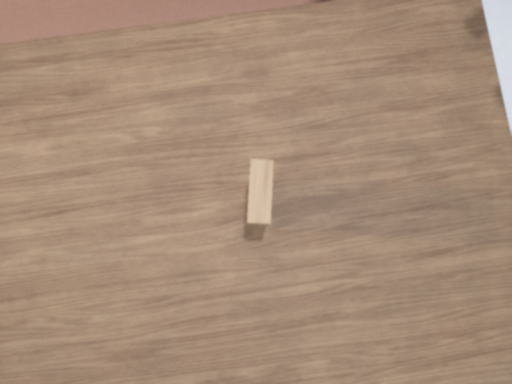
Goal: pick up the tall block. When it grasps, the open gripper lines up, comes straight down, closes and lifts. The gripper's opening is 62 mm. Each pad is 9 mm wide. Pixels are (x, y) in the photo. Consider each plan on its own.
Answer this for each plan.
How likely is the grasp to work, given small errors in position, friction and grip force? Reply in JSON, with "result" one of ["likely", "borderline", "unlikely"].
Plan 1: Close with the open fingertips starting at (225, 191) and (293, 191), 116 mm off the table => {"result": "likely"}
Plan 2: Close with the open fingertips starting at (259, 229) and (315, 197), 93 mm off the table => {"result": "unlikely"}
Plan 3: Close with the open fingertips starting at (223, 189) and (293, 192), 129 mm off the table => {"result": "unlikely"}
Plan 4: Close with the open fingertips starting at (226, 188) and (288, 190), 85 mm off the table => {"result": "likely"}
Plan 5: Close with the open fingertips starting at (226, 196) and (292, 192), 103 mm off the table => {"result": "likely"}
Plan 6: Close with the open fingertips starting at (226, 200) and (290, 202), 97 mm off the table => {"result": "likely"}
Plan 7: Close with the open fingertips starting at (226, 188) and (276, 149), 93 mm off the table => {"result": "unlikely"}
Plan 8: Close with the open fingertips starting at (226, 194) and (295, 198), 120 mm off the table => {"result": "likely"}
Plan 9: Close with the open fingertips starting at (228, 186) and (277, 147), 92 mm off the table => {"result": "unlikely"}
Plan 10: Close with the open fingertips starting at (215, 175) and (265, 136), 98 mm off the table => {"result": "unlikely"}
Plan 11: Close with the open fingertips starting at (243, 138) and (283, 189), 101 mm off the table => {"result": "unlikely"}
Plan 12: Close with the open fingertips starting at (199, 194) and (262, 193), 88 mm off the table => {"result": "unlikely"}
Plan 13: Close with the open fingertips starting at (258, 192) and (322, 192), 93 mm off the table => {"result": "unlikely"}
